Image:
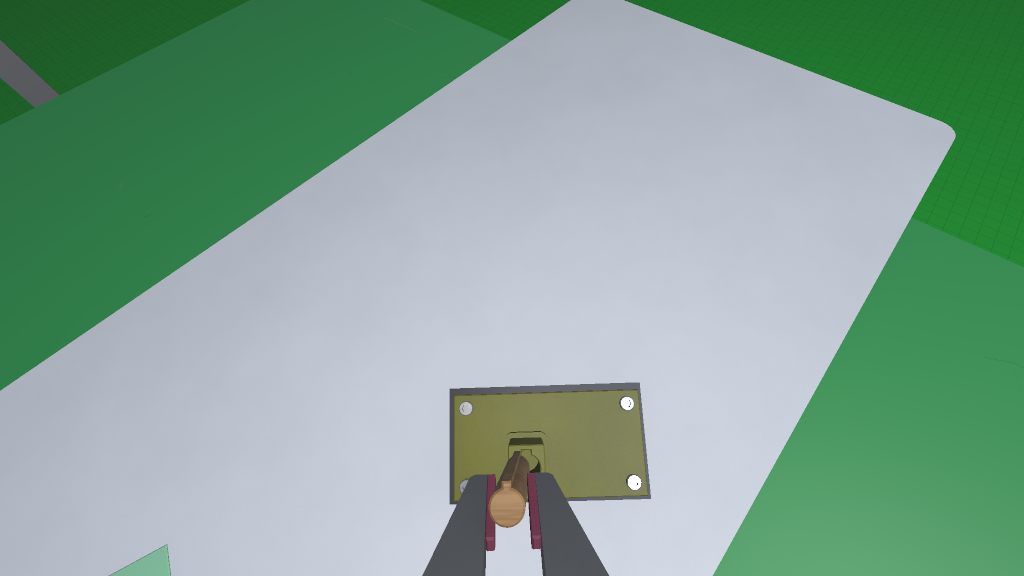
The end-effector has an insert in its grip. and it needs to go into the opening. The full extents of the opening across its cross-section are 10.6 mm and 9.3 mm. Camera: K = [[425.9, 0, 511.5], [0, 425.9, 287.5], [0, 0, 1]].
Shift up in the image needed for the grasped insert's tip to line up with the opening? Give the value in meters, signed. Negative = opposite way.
-0.001
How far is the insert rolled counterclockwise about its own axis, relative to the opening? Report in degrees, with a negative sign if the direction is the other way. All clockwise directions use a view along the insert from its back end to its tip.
0
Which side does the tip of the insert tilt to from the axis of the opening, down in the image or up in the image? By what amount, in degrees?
Down, 1 deg
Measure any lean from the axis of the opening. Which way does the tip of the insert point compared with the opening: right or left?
Right
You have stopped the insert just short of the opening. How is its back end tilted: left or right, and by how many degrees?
Left, 2°
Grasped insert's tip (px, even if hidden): (517, 467)
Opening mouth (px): (526, 468)
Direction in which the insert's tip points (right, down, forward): [0.06, 0.25, 0.97]
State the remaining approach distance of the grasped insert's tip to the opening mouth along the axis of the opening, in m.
Can't tell exactly from nearly end-on: probably 0.000 to 0.013 m. A side view would settle it.
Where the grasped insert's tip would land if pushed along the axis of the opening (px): (518, 466)
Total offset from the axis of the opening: 0.003 m
